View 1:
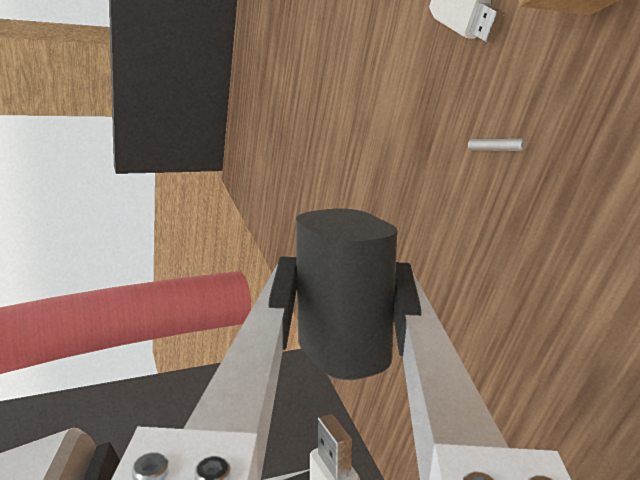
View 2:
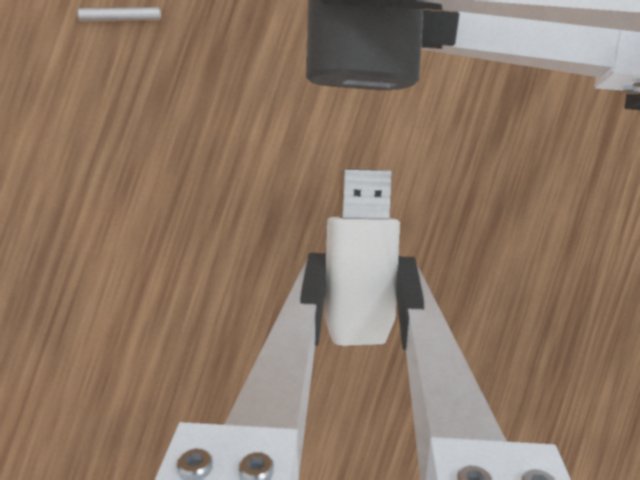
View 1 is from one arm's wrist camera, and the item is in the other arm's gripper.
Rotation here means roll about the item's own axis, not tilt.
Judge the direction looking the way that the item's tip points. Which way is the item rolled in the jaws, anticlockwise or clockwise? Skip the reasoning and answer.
clockwise
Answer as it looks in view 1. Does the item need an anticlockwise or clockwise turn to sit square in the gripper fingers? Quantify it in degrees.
17 degrees clockwise
